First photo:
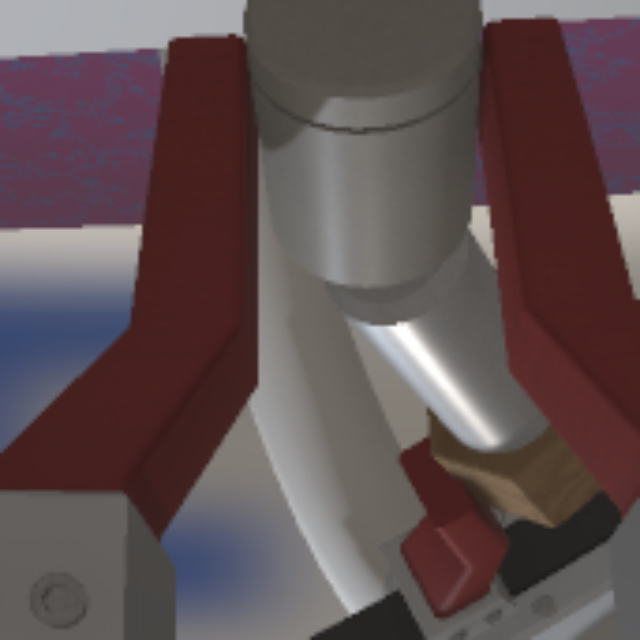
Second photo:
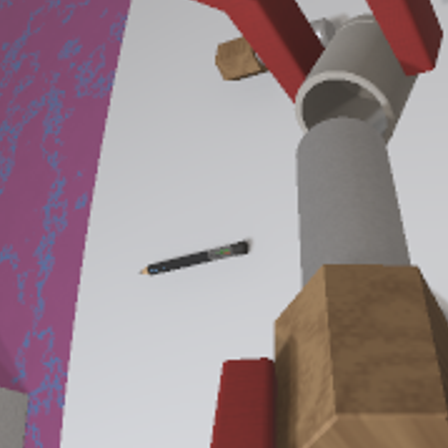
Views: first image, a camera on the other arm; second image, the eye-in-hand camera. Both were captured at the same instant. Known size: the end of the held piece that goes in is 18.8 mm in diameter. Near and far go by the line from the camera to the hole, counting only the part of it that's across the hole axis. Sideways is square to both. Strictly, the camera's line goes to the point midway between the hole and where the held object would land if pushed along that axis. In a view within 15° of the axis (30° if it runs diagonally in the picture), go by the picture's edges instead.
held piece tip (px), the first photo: (389, 248)
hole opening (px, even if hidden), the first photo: (371, 206)
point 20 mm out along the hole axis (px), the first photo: (375, 306)
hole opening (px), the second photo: (343, 117)
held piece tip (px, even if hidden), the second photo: (341, 151)
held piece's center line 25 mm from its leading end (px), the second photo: (350, 225)
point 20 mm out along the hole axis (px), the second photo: (314, 171)
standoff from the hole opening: 11 mm
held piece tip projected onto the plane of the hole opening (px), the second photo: (355, 123)
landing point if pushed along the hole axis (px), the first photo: (387, 190)

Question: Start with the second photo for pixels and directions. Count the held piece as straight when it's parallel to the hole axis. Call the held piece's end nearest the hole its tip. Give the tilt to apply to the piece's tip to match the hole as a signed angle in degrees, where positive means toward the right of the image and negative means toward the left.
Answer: +17°

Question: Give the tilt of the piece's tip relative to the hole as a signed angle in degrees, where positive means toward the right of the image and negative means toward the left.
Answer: -17°

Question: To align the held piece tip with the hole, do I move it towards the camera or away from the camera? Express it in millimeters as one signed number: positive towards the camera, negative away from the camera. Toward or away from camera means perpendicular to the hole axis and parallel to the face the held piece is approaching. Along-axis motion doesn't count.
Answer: 0

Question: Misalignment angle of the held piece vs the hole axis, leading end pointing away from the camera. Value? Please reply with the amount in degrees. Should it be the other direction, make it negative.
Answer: 11

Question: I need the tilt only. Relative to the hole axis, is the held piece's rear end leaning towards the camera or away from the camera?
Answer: towards

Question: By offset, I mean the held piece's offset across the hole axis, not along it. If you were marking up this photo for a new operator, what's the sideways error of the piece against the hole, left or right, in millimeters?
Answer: Right, 3 mm

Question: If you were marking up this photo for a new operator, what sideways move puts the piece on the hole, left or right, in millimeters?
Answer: Left, 3 mm

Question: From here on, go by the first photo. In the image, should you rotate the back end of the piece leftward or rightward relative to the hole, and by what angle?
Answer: Leftward, 20°

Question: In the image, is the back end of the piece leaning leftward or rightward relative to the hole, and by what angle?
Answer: Rightward, 20°

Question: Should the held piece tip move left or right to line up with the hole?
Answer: left

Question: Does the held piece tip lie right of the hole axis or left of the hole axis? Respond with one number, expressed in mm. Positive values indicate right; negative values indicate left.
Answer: 2
